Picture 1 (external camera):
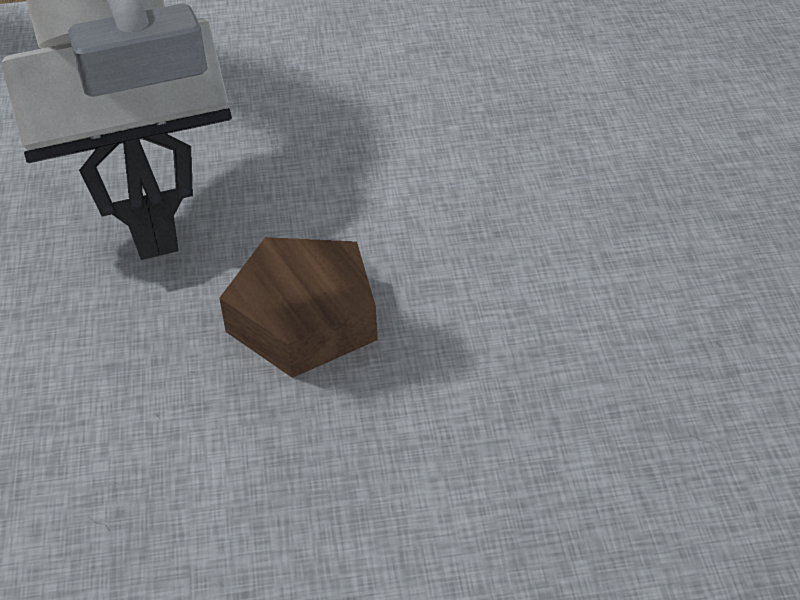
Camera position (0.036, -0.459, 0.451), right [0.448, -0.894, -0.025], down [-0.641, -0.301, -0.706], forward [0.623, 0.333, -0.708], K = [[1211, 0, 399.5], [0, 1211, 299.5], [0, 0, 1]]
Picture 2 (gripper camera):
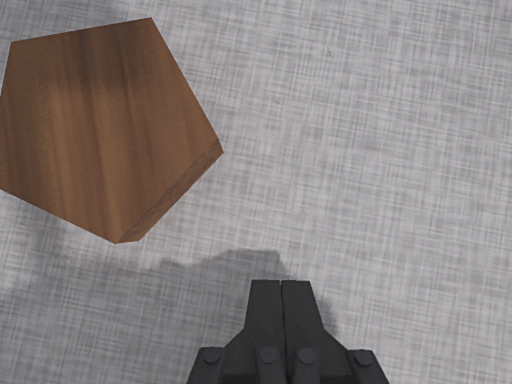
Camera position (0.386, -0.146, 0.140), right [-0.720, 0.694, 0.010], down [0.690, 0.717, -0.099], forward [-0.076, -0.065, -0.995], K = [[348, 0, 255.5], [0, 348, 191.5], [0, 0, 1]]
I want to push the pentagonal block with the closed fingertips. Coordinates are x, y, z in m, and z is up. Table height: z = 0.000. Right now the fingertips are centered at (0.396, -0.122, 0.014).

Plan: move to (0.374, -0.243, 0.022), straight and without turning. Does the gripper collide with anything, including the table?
Yes

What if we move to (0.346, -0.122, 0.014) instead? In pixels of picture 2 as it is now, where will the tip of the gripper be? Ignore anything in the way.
(377, 197)
